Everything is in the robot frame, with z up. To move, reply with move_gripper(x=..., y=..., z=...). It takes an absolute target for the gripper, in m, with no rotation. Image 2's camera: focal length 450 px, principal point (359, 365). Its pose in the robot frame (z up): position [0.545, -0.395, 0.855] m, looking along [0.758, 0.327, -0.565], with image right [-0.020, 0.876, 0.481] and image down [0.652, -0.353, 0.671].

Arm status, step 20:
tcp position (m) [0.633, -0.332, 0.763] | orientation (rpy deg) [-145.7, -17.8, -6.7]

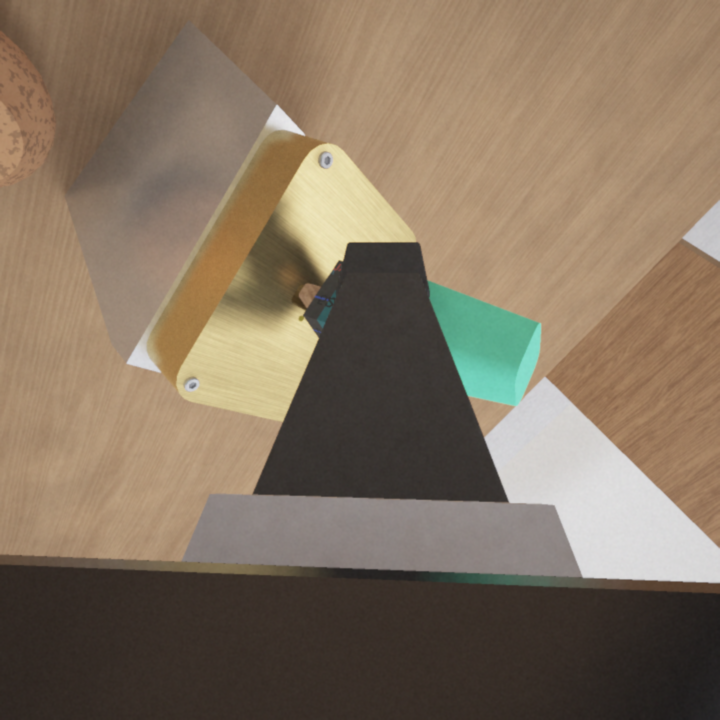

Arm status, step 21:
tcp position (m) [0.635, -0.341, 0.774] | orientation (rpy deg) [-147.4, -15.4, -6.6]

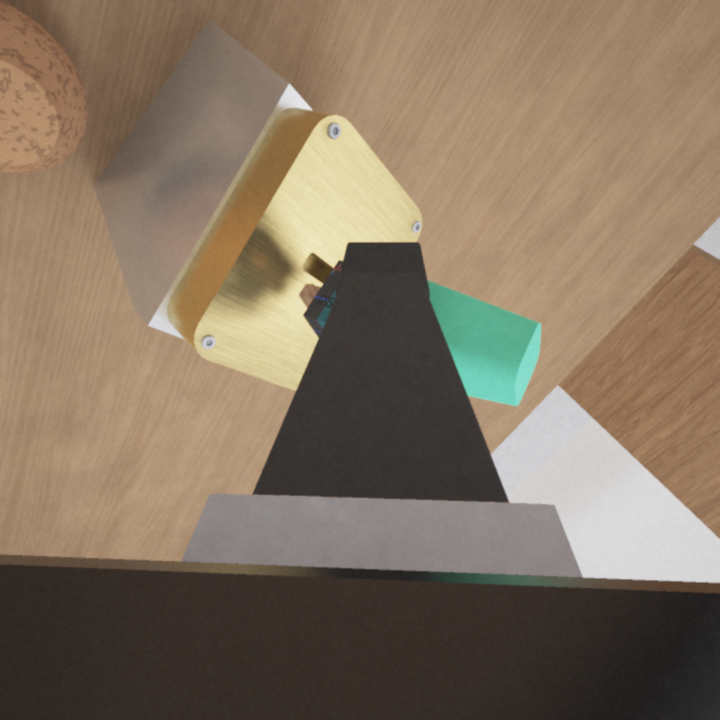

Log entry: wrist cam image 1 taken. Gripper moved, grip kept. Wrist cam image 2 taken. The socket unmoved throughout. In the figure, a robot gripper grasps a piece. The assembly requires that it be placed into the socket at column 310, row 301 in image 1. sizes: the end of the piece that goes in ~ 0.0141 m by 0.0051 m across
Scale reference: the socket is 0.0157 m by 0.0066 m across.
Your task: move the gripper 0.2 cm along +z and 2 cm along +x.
move_gripper(x=0.655, y=-0.341, z=0.776)
